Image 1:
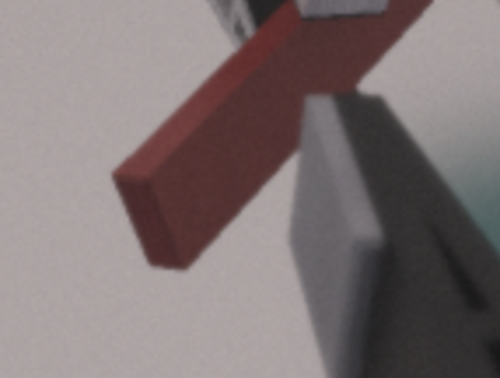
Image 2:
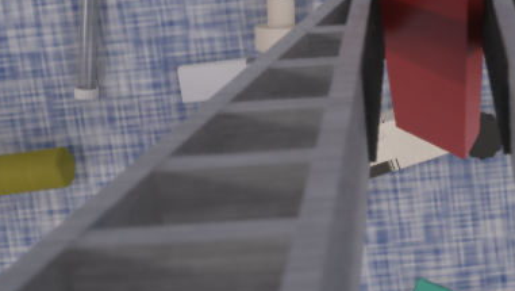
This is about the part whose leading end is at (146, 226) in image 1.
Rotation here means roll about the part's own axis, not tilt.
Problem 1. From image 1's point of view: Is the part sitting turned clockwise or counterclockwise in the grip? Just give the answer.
counterclockwise
